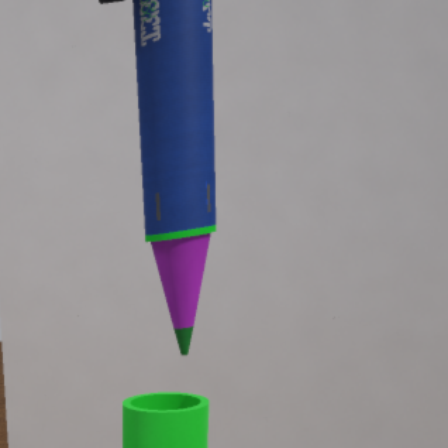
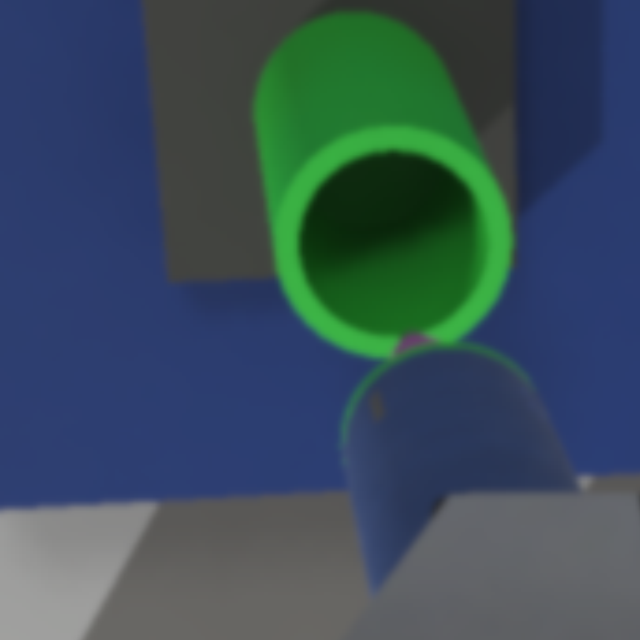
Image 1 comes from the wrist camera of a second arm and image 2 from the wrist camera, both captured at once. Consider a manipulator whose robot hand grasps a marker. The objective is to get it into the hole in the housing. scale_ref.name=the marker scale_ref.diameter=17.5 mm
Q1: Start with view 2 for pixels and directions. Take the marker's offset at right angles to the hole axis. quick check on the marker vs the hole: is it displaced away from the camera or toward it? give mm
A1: away from the camera, 5 mm
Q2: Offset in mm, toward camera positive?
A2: -5 mm
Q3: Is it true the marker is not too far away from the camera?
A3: No
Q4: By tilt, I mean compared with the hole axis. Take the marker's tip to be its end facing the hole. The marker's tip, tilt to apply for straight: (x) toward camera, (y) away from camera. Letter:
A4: x
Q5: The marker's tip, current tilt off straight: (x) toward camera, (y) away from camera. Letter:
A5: y
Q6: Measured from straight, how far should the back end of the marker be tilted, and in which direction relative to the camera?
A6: 3.6°, away from the camera
